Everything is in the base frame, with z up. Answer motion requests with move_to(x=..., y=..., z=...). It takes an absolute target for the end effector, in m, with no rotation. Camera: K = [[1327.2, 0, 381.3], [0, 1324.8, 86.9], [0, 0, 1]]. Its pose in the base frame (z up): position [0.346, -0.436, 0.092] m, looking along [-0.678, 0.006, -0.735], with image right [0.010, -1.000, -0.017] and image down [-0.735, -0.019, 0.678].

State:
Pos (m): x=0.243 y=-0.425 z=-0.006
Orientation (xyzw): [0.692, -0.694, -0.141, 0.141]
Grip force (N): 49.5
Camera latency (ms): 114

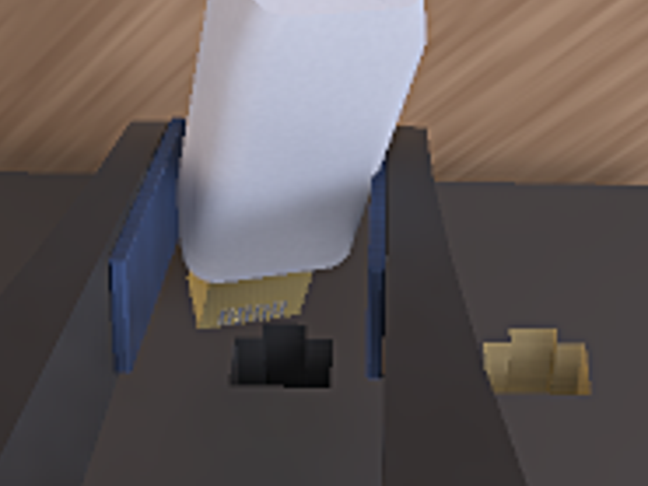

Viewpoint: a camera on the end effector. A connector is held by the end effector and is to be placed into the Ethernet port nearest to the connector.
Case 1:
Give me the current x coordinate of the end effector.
0.243

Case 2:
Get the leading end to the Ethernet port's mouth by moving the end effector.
move_to(x=0.233, y=-0.429, z=-0.005)
